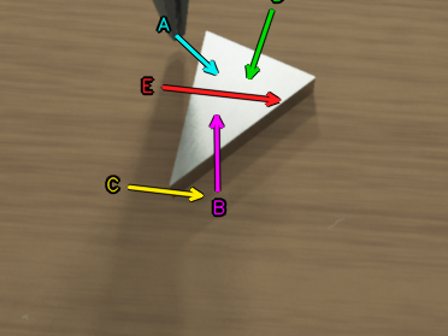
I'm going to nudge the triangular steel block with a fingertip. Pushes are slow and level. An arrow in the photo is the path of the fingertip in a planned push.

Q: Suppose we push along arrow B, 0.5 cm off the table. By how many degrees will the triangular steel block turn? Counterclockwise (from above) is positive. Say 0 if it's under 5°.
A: -21

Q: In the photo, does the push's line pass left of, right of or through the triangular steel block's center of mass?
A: Left of it

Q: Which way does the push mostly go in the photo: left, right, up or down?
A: up

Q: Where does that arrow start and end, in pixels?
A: From (217, 190) to (216, 116)
